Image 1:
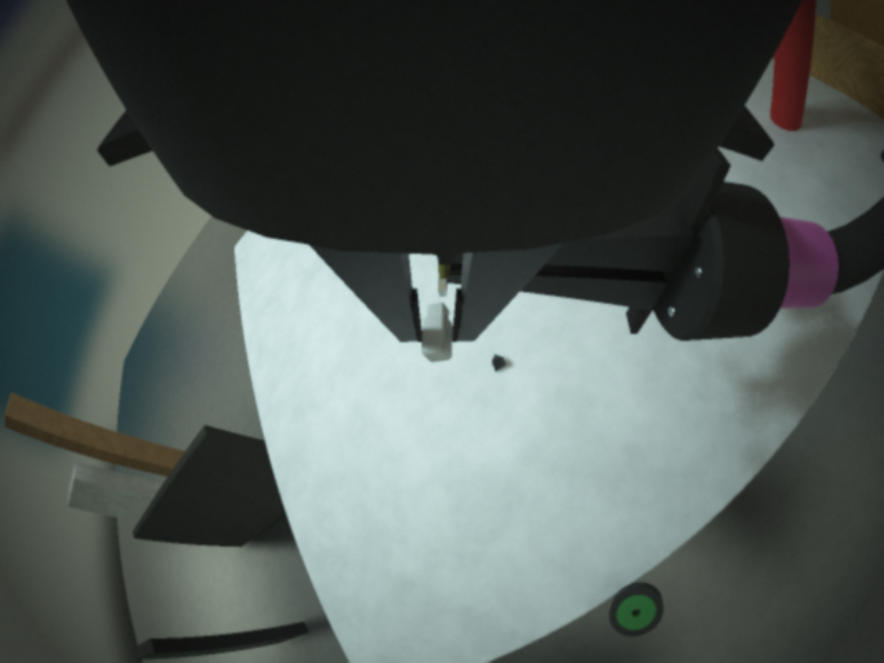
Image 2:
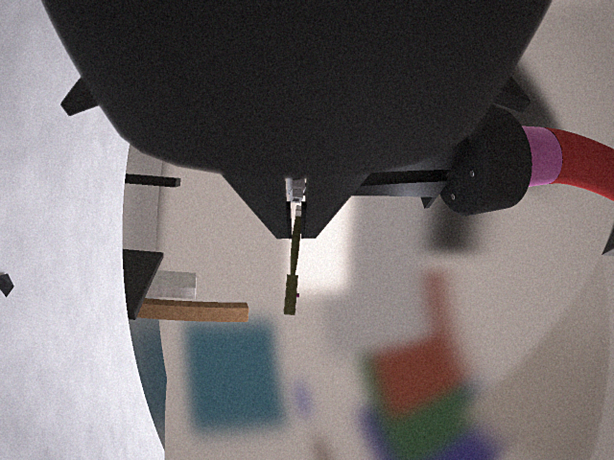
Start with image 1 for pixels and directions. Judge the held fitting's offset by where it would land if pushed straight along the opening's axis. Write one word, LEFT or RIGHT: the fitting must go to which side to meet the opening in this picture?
LEFT
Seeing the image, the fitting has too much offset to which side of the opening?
The right
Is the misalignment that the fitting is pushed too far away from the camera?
No
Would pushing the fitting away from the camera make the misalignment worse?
No
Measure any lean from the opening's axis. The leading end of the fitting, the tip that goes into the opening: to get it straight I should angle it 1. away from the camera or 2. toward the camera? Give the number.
1
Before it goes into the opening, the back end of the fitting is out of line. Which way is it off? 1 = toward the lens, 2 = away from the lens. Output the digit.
2
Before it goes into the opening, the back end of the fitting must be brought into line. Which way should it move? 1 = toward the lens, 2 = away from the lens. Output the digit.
1
